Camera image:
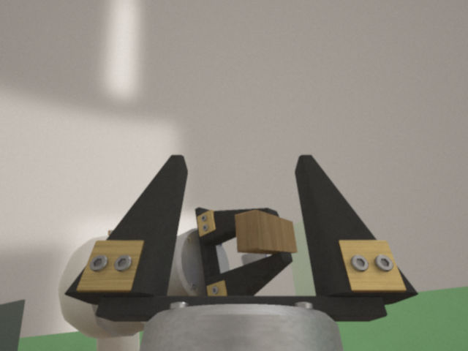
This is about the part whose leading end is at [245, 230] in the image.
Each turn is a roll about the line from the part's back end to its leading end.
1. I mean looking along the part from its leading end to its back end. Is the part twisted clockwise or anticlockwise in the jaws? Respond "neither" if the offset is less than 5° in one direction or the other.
clockwise

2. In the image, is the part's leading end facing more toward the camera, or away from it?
toward
